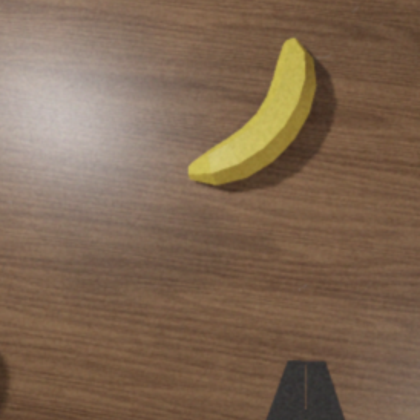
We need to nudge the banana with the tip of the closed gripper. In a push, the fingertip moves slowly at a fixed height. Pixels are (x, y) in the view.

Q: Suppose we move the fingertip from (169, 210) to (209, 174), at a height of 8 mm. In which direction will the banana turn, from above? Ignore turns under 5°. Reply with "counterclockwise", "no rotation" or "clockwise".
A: no rotation
